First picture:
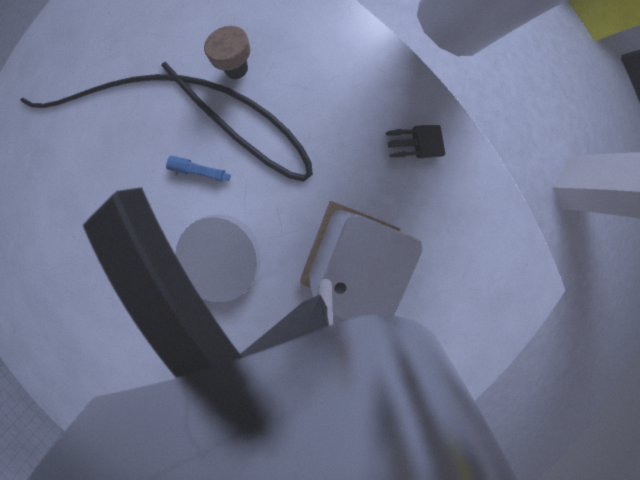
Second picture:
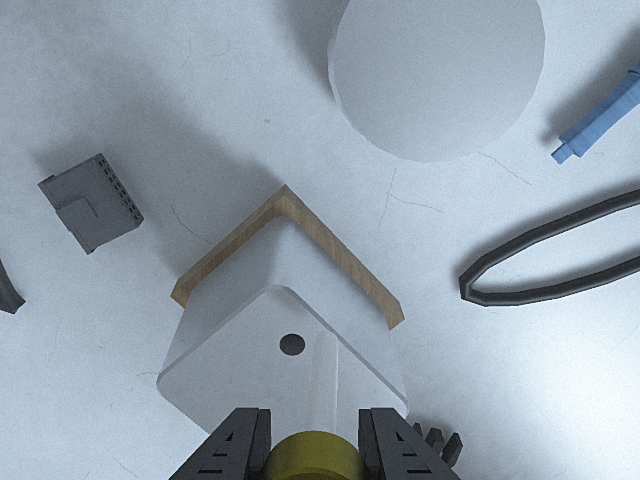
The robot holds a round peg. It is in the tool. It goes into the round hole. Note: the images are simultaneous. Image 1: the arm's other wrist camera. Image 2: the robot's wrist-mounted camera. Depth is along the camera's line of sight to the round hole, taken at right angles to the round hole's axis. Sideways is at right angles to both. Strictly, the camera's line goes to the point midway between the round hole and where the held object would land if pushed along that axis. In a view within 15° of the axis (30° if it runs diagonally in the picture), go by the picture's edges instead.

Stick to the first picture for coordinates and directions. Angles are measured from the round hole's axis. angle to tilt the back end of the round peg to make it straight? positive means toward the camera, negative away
+5°
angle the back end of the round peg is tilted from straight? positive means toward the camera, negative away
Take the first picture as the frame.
-5°
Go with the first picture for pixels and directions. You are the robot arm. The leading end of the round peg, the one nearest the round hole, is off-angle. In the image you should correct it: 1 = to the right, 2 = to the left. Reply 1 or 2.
2
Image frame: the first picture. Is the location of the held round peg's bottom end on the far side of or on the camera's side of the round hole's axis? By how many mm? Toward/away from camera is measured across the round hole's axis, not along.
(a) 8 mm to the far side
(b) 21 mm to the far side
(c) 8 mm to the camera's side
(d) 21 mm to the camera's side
c
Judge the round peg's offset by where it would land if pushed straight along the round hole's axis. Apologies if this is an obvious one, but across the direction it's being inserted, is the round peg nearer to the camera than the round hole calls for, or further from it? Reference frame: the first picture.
nearer
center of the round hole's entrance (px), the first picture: [340, 288]
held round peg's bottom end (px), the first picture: [325, 283]
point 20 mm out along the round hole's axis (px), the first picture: [347, 302]
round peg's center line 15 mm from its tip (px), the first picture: [325, 298]
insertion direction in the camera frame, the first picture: [-0.13, -0.15, 0.98]
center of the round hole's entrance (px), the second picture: [292, 344]
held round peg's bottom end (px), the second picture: [326, 341]
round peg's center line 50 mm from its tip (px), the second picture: [316, 470]
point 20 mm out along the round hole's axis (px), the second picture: [290, 394]
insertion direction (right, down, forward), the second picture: [-0.02, -0.38, 0.93]
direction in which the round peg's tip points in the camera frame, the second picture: [0.05, -0.21, 0.98]
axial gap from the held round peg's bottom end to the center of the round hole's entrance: 7 mm
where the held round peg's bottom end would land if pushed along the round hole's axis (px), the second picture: [325, 326]
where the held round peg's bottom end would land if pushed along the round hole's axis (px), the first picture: [324, 279]
